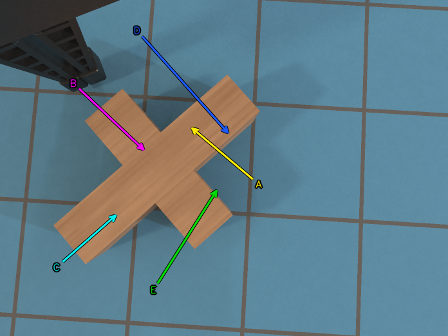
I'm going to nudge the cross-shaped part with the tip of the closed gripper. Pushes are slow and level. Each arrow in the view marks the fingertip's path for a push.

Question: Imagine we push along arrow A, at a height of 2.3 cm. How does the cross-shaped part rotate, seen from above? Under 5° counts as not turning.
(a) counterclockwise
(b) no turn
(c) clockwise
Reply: a
